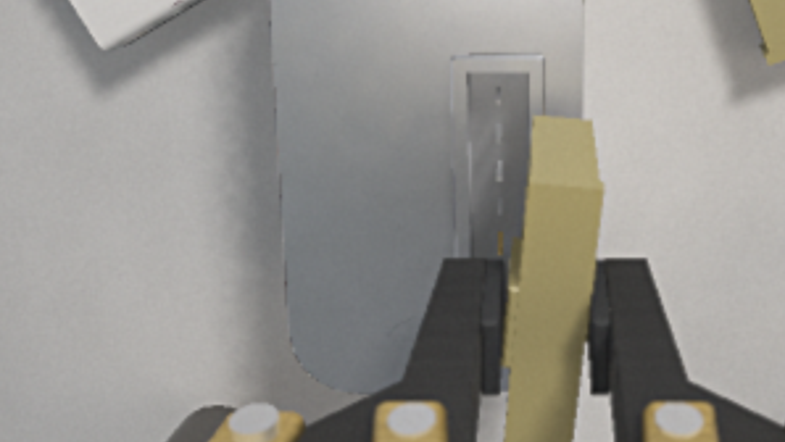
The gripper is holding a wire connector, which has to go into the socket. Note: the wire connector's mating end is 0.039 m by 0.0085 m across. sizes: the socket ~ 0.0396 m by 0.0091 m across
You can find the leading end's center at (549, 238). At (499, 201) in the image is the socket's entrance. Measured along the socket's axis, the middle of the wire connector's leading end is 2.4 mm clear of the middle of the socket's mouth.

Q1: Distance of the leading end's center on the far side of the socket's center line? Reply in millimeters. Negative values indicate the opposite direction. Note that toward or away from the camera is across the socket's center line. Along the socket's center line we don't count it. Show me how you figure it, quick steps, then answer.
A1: Leading end at (549, 238), socket at (499, 201)
Gap along the axis ≈ 2.4 mm
Pushed straight in, it lands at (549, 232)
Its miss has a component of 33.6 px away from the camera
Scale that way ≈ 6.27 px/mm
Offset = 33.6 / 6.27 = 5.4 mm
So: 5.4
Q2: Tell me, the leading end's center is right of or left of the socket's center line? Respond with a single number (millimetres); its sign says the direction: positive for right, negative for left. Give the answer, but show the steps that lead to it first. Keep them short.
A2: Leading end at (549, 238), socket at (499, 201)
Gap along the axis ≈ 2.4 mm
Pushed straight in, it lands at (549, 232)
Its miss has a component of 48.4 px right
Scale that way ≈ 6.64 px/mm
Offset = 48.4 / 6.64 = 7.3 mm
So: 7.3
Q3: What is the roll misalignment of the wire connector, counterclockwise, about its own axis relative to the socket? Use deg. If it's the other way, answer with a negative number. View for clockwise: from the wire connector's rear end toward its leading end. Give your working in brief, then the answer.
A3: Across its leading end, its midline runs from (521, 236) to (578, 240)
Matched to the socket, that would run from (521, 238) to (578, 238)
So it's rolled about 5° clockwise
So: -5
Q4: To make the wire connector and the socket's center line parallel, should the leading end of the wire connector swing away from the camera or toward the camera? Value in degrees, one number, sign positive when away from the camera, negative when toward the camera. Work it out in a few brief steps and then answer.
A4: If it were straight, the wire connector would be seen about 22° from end-on
It's seen about 28° from end-on
Its rear end leans 28 - 22 = 6° away from the camera, so its leading end points toward the camera
So: 6
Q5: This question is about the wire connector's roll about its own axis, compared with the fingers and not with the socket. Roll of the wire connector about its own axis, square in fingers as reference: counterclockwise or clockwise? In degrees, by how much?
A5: 5° clockwise
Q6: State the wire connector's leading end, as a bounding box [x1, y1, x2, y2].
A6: [510, 114, 592, 352]
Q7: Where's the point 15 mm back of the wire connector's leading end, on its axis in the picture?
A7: (550, 291)
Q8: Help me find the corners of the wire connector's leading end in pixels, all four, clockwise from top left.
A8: (533, 114), (592, 119), (565, 352), (510, 348)
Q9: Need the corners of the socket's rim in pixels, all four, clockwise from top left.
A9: (466, 72), (528, 72), (530, 322), (471, 323)
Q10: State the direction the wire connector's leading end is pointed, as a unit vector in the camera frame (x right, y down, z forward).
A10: [0.00, -0.31, 0.95]
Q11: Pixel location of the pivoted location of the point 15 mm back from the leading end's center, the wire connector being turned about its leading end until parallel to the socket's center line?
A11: (554, 280)
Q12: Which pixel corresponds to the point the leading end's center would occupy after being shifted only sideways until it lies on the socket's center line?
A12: (499, 206)
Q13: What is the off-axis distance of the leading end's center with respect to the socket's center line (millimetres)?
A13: 9.0
